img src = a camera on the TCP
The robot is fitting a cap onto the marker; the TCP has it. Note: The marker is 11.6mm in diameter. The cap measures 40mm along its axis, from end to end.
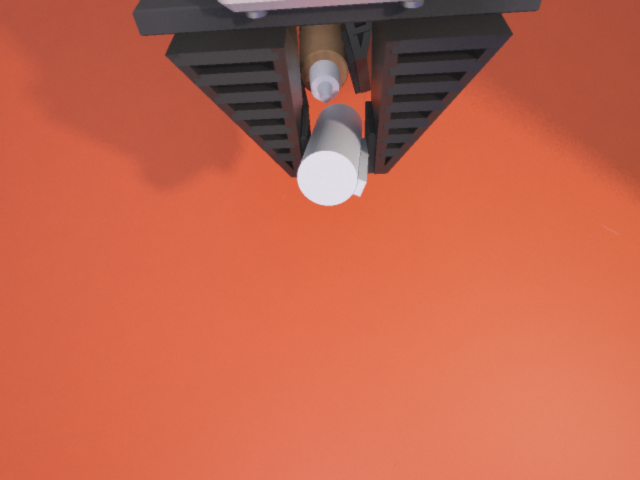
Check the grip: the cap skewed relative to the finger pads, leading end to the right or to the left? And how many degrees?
5 degrees right
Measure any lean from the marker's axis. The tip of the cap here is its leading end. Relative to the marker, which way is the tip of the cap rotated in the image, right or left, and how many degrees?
Right, 7 degrees
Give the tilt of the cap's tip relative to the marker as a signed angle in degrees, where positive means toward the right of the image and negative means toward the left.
+7°
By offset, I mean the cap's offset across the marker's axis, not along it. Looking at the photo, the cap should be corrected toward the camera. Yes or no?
Yes
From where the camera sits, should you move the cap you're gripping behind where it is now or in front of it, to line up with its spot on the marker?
In front
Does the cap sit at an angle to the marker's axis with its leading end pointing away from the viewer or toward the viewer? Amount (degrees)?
17 degrees away
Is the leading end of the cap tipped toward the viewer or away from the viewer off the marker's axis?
Away
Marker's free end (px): (325, 98)
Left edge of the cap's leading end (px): (316, 128)
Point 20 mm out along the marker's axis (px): (328, 133)
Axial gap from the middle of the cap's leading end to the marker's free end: 13.3 mm
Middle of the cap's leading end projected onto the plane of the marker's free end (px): (337, 104)
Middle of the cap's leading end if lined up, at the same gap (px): (327, 120)
